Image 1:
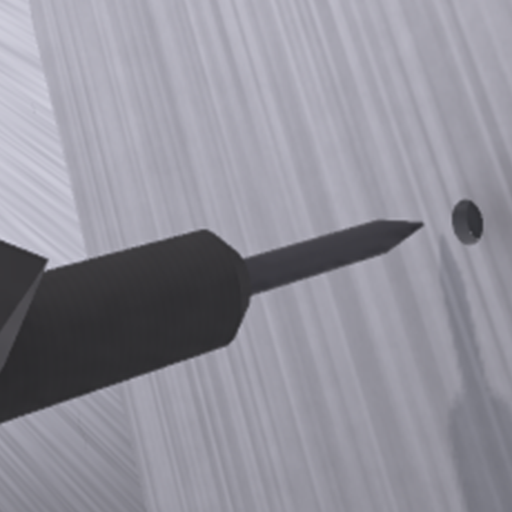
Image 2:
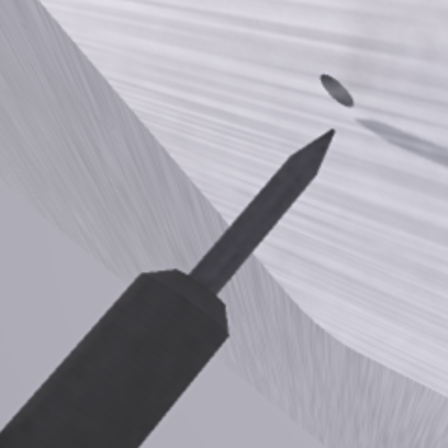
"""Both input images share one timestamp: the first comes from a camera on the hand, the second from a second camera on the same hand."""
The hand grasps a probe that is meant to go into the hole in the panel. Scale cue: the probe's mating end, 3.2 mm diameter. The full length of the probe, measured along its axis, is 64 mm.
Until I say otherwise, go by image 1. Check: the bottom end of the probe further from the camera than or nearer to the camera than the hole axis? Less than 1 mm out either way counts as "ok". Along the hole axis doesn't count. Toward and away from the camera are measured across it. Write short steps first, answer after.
Image 1: tip at (422, 224), hole at (467, 222)
Image 2: tip at (333, 130), hole at (337, 91)
Let g be the gap along the axis, d the offset away from image 1's camera, and s the offset downward in image 1
s ≈ -0.8 mm
In image 1 it looks 4.1 mm out along the axis: 0.74 g + 0.67 d = 4.1
In image 2 it looks 2.5 mm across the axis (down is positive): 0.76 d + 0.66 s = 2.5
Solving: g = 1.9 mm, d = 4.0 mm
Final answer: further
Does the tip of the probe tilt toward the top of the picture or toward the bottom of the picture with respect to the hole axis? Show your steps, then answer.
Tip at (422, 224)
30 mm back along its center line: (108, 319)
If it were straight, that would be at (121, 295)
The difference has a component of 20.3 px toward the bottom of the picture
At about 13.54 px/mm, that's 20.3 / 13.54 = 1.5 mm
Its tail end leans asin(1.5 / 30) = 3° that way, so its tip points toward the top of the picture
Final answer: up
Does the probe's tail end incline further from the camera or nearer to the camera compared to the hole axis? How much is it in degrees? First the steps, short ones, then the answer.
If it were straight, the probe would be seen about 50° from end-on
It's seen about 55° from end-on
Its tail end leans 55 - 50 = 5° further from the camera, so its tip points nearer to the camera
Final answer: further, 5 deg
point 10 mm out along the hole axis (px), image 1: (383, 242)
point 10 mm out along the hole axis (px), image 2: (262, 160)
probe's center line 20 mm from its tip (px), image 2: (196, 292)
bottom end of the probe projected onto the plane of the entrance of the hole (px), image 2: (346, 117)
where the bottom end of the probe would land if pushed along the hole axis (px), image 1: (437, 220)
